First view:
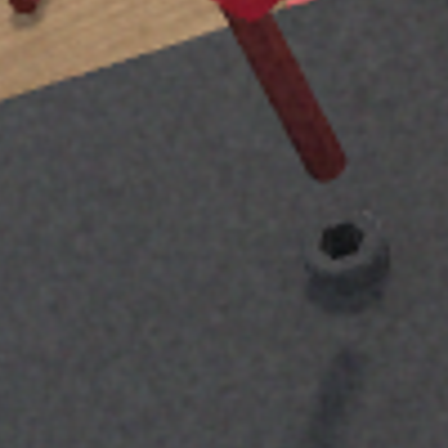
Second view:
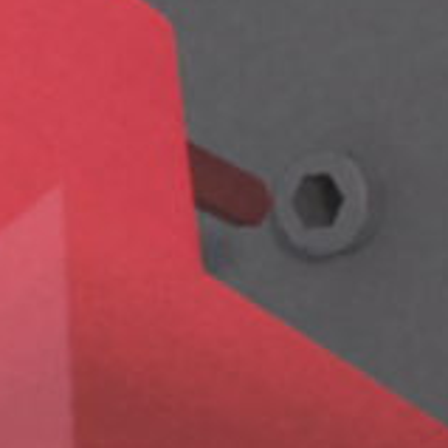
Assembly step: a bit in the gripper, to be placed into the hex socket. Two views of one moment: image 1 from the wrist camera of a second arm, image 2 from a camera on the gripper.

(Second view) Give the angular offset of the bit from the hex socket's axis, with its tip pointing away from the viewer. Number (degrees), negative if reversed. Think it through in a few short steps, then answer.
Tip at (251, 204)
10 mm back along its center line: (176, 166)
If it were straight, that would be at (167, 195)
The difference has a component of 4.3 px toward the viewer
At about 12.26 px/mm, that's 4.3 / 12.26 = 0.4 mm
Its rear end leans asin(0.4 / 10) = 2° that way, so its tip points away from the viewer
=> 2
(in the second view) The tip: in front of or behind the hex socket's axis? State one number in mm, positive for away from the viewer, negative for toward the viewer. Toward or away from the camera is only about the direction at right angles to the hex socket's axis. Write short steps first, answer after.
The second view: tip at (251, 204), hex socket at (317, 200)
The first view: tip at (329, 170), hex socket at (341, 240)
Let g be the gap along the axis, d the offset away from the second view's camera, and s the offset downward in the second view
s ≈ 0.9 mm
In the second view it looks 4.5 mm out along the axis: 0.52 g + 0.85 d - 0.01 s = 4.5
In the first view it looks 6.3 mm out along the axis: 0.65 g - 0.56 d - 0.51 s = 6.3
Solving: g = 9.8 mm, d = -0.7 mm
=> -0.7
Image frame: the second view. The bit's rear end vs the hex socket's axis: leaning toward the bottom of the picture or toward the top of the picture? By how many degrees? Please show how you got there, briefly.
Tip at (251, 204)
10 mm back along its center line: (176, 166)
If it were straight, that would be at (167, 195)
The difference has a component of 29.1 px toward the top of the picture
At about 15.18 px/mm, that's 29.1 / 15.18 = 1.9 mm
Its rear end leans asin(1.9 / 10) = 11° that way, so its tip points toward the bottom of the picture
=> Up, 11 degrees
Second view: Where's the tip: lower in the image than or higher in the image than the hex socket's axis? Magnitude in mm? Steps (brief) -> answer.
Tip at (251, 204), hex socket at (317, 200)
Gap along the axis ≈ 9.8 mm
Pushed straight in, it lands at (324, 213)
Its miss has a component of 11.7 px toward the bottom of the picture
Scale that way ≈ 13.49 px/mm
Offset = 11.7 / 13.49 = 0.9 mm
=> Lower, 0.9 mm
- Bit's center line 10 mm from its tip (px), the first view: (288, 91)
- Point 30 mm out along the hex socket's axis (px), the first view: (265, 23)
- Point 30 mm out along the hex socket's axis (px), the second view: (63, 168)
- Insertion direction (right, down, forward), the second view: [0.67, 0.13, 0.73]
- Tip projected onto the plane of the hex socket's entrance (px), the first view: (352, 236)
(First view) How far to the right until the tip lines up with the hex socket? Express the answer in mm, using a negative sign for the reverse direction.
-1.1
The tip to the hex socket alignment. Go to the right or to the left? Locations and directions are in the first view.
Left
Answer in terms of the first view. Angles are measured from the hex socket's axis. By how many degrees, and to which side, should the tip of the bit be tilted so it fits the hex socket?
7° to the left
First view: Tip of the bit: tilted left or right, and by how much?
Right by 7°
